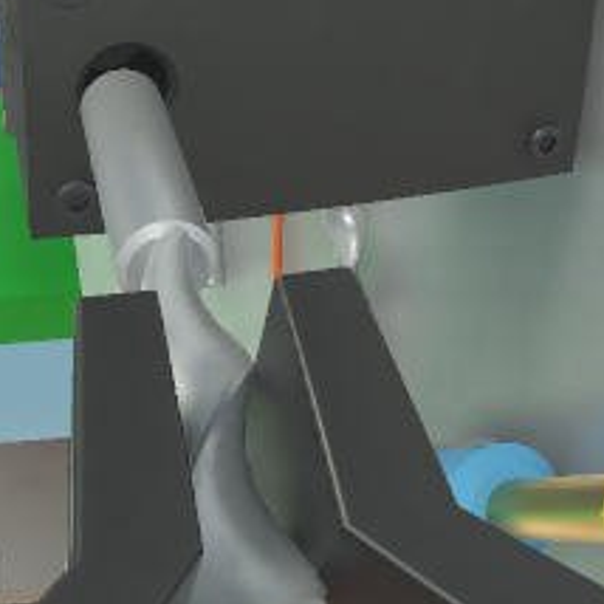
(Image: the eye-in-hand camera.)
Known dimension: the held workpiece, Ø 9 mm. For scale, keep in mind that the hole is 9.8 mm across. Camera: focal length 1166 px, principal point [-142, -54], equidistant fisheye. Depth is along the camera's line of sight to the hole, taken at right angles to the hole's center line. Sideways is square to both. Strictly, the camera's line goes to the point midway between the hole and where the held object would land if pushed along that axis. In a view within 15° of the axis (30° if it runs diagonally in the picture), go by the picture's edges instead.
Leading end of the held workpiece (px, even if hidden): [120, 103]
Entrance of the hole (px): [127, 91]
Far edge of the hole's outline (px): [141, 127]
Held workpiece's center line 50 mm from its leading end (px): [203, 403]
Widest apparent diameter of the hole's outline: 87 px
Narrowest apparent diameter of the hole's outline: 78 px
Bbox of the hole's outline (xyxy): [84, 51, 170, 131]
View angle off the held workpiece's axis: 27 degrees
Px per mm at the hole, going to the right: 8.9
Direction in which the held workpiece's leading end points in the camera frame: [0.07, -0.32, 0.95]
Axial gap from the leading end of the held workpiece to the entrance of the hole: 2.4 mm
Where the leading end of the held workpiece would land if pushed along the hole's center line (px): [117, 94]
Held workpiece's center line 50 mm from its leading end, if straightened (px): [219, 387]
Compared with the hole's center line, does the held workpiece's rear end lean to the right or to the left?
Left
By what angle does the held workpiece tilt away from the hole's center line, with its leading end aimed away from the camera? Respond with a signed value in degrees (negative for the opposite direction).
-1
